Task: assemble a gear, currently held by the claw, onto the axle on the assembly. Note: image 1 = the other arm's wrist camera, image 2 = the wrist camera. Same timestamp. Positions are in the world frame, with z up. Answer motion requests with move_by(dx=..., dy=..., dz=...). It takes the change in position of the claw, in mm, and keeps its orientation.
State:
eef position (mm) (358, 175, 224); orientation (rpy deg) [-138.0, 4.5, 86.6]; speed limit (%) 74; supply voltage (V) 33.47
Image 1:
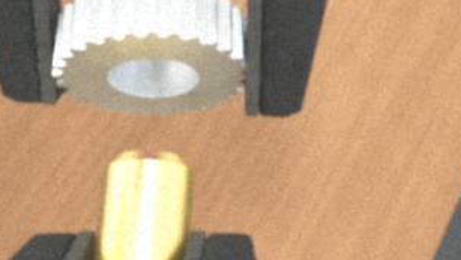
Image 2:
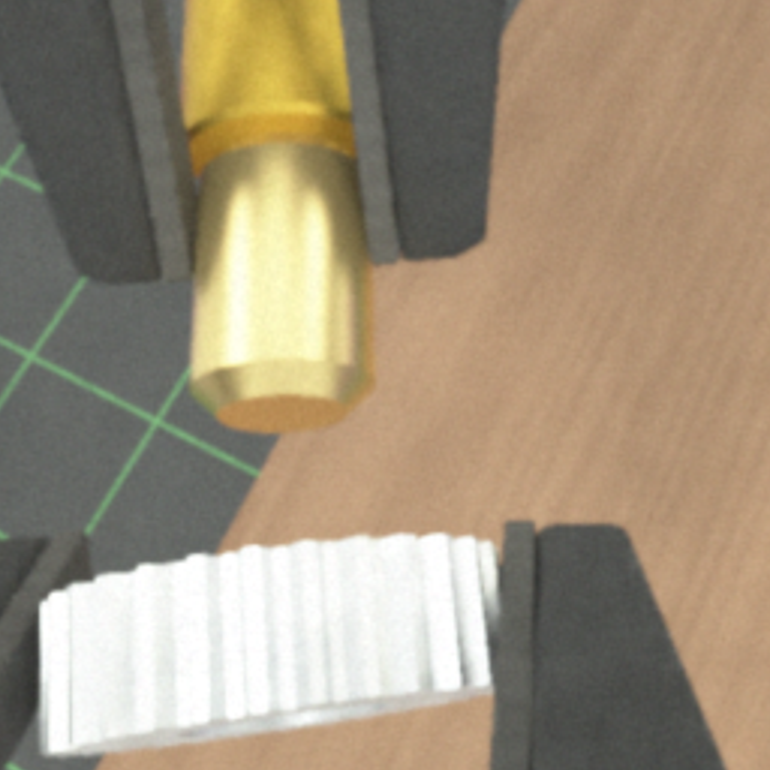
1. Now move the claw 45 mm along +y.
move_by(dx=0, dy=45, dz=0)
